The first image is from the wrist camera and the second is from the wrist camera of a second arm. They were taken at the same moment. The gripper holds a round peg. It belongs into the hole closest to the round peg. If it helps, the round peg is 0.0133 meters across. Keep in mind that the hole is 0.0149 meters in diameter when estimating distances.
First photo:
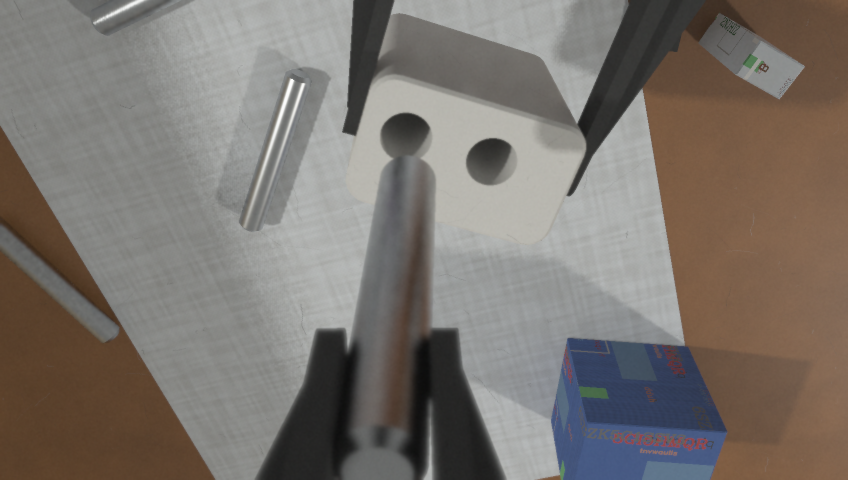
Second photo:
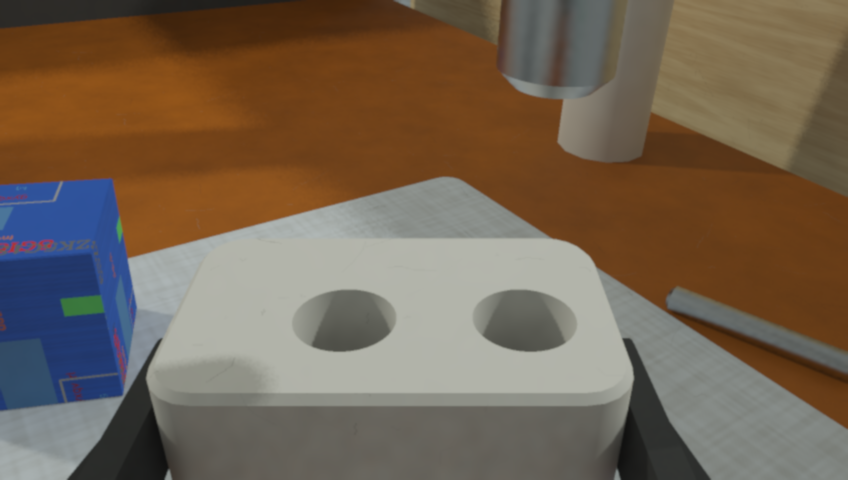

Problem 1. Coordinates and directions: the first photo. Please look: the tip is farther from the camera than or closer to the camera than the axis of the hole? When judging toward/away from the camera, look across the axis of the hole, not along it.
closer

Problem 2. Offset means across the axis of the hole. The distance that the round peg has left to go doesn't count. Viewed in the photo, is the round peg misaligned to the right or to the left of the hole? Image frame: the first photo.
Right

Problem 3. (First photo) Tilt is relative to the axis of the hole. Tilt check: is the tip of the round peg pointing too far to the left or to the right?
right

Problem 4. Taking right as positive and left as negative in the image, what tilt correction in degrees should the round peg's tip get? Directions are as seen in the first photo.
-2°
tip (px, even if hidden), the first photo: [408, 178]
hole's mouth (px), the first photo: [406, 137]
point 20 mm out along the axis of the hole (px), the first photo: [405, 166]
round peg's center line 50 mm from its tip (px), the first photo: [395, 295]
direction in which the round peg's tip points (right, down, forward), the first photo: [0.02, -0.50, 0.87]
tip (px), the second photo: [553, 85]
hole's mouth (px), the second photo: [524, 318]
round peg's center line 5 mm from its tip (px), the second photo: [558, 41]
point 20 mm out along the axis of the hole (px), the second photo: [535, 194]
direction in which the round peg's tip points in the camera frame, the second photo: [-0.03, 0.86, 0.50]
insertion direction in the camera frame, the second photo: [0.00, 0.86, 0.51]
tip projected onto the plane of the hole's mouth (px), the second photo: [529, 336]
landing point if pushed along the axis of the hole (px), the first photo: [409, 124]
